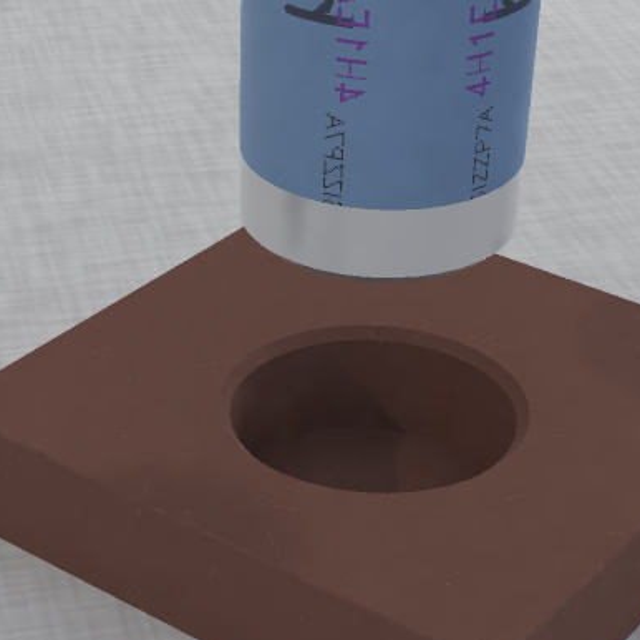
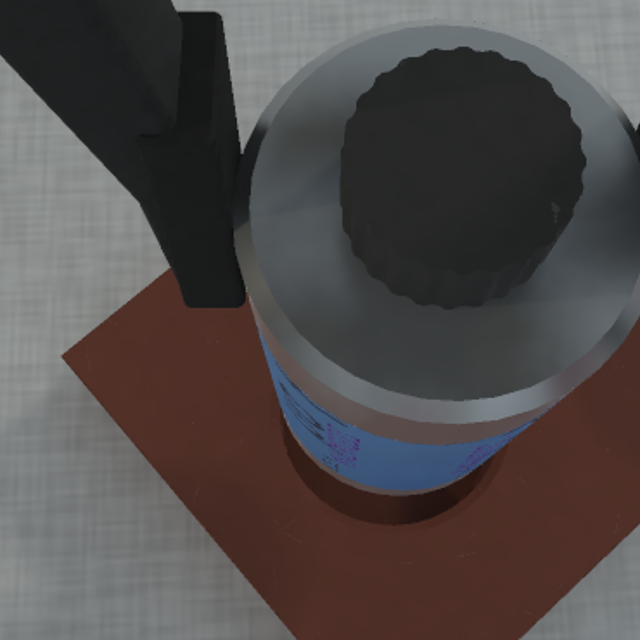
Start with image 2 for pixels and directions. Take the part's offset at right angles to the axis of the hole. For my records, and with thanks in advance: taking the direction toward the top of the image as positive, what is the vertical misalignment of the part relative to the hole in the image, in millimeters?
+1.0 mm

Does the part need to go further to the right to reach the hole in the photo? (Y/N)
Y

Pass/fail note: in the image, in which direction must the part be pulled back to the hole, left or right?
Right
